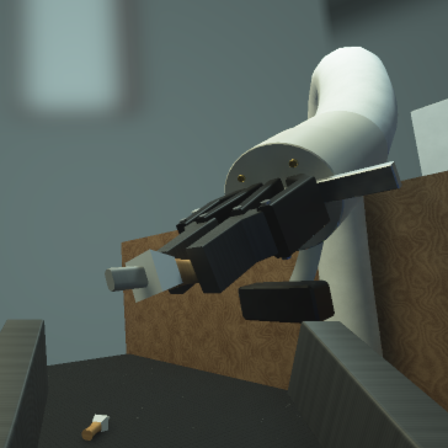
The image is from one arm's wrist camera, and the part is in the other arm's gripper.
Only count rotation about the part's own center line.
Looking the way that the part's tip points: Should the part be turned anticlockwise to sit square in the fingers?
Yes
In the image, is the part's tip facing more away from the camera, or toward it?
Toward
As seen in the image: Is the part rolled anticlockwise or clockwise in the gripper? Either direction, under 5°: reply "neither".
Anticlockwise
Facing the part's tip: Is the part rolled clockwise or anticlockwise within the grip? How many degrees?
Anticlockwise, 15°
